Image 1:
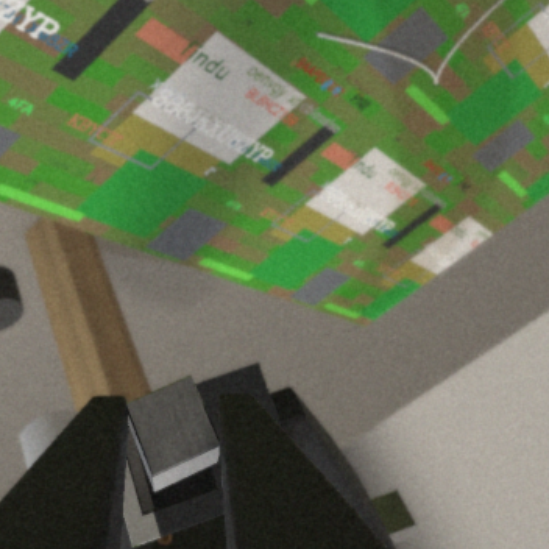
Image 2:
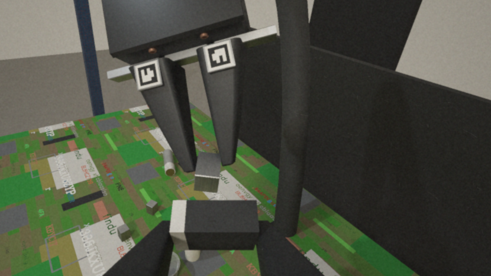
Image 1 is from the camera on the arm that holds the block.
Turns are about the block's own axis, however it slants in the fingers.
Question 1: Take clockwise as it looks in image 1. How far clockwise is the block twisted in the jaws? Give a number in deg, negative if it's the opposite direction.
-23
